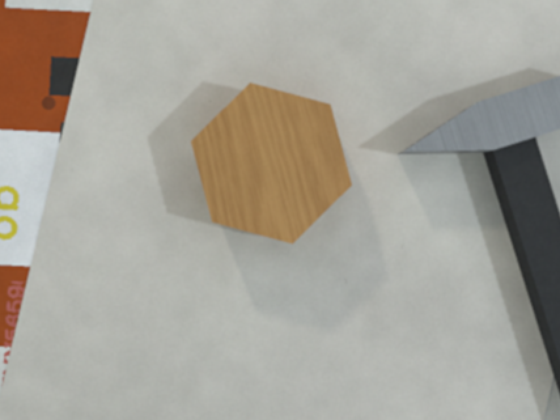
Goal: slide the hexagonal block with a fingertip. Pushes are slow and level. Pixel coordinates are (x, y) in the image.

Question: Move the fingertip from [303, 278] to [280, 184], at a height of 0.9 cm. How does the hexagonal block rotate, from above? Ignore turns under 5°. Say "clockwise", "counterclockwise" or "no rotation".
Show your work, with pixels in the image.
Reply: In the image, it goes mostly up.
The center of mass is at [272, 164].
The push's line passes through the center of mass.
Pushing up, through the center of mass, slides it with almost no turn.
Answer: no rotation
